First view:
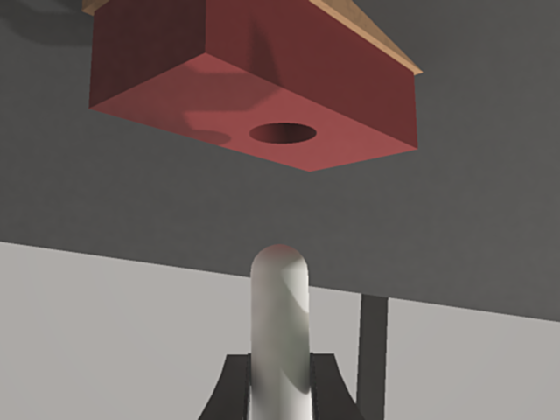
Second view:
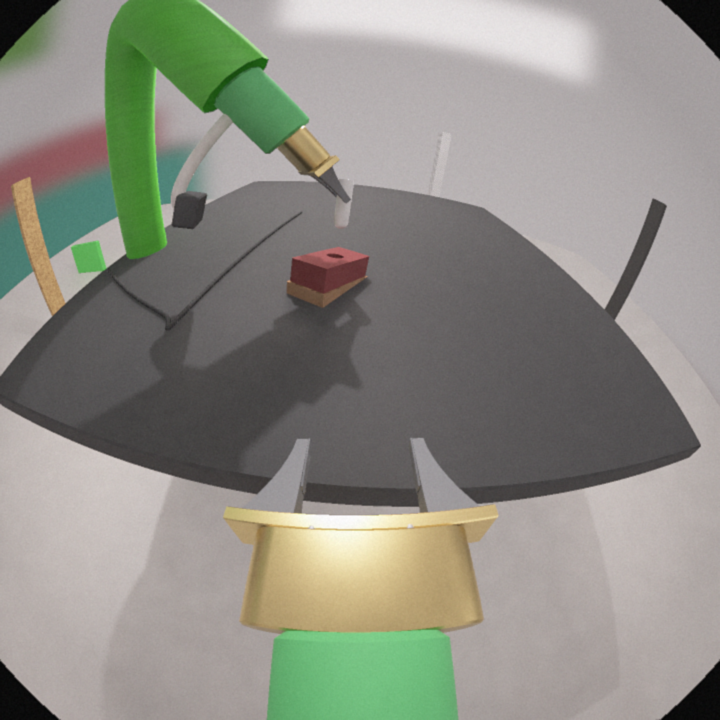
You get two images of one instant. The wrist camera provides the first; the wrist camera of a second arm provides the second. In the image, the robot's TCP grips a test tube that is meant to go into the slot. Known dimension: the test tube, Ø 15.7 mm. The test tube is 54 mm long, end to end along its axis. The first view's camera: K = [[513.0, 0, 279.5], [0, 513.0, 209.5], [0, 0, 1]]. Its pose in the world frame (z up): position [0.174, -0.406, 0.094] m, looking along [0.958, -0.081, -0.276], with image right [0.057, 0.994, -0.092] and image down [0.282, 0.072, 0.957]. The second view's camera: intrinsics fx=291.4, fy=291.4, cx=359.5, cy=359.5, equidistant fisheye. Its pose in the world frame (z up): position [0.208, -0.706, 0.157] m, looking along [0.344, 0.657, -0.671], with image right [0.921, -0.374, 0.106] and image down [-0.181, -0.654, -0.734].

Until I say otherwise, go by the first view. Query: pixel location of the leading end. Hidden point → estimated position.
(278, 245)
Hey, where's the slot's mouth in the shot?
(282, 133)
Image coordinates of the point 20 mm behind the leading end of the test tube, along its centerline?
(279, 318)
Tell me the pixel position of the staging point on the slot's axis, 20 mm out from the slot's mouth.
(283, 202)
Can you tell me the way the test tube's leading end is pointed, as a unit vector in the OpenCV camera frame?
[-0.01, -0.98, 0.20]
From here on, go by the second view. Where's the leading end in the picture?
(340, 228)
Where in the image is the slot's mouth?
(335, 255)
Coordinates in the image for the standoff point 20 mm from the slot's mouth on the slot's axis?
(337, 238)
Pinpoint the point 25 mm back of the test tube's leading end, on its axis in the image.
(343, 205)
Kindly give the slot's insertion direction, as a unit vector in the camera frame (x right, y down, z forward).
[-0.18, 0.81, 0.56]
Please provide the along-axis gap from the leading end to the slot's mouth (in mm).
32.1
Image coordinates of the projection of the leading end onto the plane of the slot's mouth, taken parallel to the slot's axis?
(335, 256)
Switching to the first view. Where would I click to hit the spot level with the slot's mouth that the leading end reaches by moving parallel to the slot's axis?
(277, 134)
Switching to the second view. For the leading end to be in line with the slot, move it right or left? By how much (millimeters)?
0.5 mm left
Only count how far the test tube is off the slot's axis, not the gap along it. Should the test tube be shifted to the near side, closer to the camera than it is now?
No
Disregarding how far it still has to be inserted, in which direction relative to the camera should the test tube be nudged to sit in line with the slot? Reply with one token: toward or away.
away
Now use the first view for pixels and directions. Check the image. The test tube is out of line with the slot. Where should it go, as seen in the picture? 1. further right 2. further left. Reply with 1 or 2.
1
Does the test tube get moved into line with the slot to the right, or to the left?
right
